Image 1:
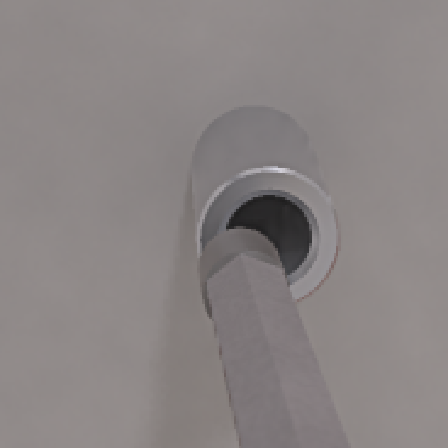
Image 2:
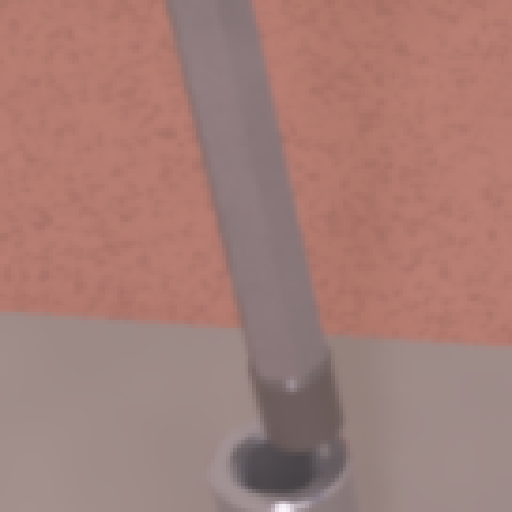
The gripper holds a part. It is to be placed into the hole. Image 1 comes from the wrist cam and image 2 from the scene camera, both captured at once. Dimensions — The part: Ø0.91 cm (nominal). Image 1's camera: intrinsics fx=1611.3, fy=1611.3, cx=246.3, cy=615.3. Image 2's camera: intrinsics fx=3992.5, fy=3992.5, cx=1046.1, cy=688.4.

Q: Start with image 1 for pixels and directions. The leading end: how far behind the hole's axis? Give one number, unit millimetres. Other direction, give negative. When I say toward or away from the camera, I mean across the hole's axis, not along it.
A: 1.7

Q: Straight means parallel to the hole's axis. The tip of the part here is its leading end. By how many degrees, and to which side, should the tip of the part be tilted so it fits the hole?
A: 2° to the right

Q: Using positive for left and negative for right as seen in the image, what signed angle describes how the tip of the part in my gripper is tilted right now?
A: 2°

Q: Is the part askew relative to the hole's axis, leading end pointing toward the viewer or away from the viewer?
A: Away

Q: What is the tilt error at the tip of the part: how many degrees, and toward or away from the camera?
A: 2° away from the camera

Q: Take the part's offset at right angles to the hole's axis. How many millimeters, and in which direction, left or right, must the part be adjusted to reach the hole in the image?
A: 3.8 mm, right

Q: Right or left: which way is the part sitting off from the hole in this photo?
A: left
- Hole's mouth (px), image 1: [268, 240]
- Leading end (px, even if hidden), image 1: [238, 267]
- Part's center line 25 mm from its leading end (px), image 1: [258, 335]
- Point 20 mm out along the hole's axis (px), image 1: [281, 298]
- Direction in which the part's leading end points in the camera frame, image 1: [-0.08, -0.45, 0.89]
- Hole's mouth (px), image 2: [279, 461]
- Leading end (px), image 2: [304, 428]
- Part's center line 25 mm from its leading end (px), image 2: [267, 263]
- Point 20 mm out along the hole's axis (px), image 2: [254, 324]
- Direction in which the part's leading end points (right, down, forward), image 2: [0.02, 0.66, 0.75]
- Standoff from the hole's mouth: 2.0 mm
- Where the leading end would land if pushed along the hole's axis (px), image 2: [306, 442]
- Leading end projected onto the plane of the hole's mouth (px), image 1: [237, 261]

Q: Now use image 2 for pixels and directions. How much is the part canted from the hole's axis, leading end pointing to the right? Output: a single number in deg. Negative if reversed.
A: 2

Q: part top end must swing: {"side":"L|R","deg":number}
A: {"side":"R","deg":2}
